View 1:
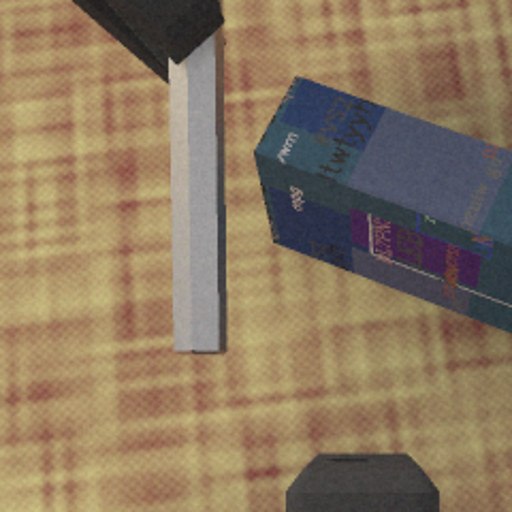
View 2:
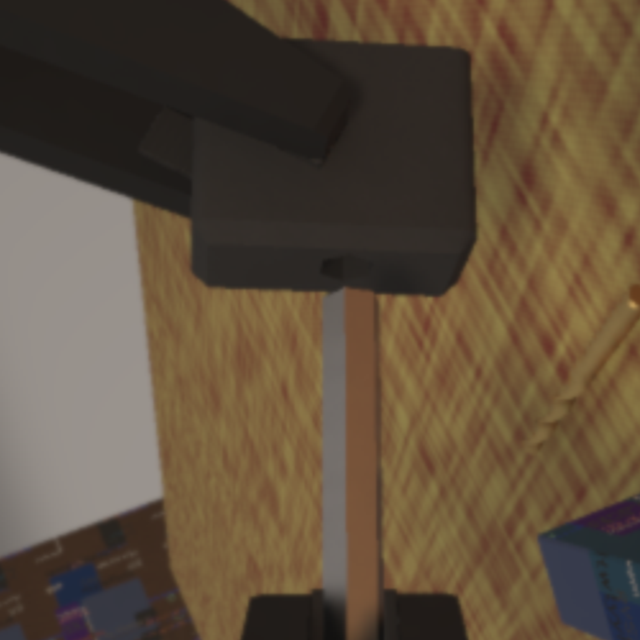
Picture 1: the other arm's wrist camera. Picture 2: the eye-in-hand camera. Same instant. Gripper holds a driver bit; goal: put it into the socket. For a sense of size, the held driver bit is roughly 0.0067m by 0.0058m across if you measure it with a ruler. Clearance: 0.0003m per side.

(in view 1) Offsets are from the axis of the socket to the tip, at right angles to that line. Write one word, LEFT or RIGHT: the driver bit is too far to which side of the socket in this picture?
LEFT
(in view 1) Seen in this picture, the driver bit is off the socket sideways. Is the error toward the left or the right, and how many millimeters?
Toward the left, 19.0 mm
